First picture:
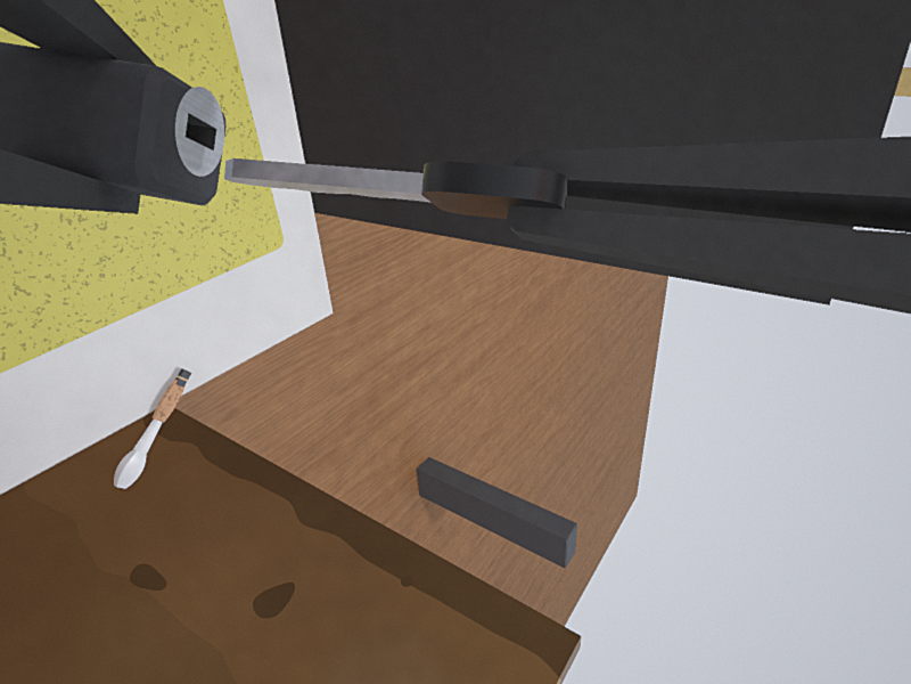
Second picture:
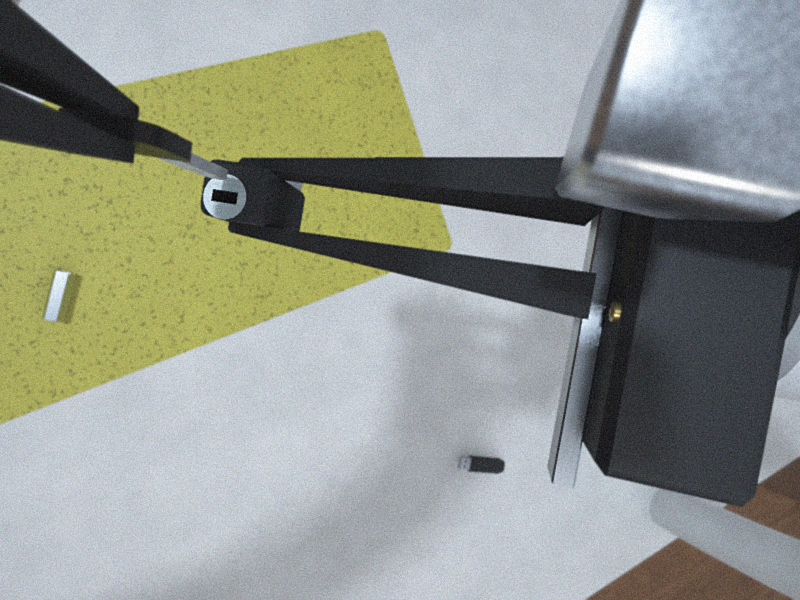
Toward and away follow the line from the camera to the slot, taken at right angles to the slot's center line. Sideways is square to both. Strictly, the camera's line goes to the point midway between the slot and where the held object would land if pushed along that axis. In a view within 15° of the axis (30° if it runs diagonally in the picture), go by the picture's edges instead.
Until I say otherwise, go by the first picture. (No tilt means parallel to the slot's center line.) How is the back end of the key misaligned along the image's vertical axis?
Tilted up
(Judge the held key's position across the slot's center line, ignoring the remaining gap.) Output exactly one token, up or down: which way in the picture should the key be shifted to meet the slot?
up
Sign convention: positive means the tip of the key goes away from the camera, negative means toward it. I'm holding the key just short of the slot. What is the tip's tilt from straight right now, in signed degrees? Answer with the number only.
5
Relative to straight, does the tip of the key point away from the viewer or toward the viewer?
away
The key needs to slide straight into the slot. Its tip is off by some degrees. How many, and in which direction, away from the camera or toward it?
5 degrees, away from the camera.
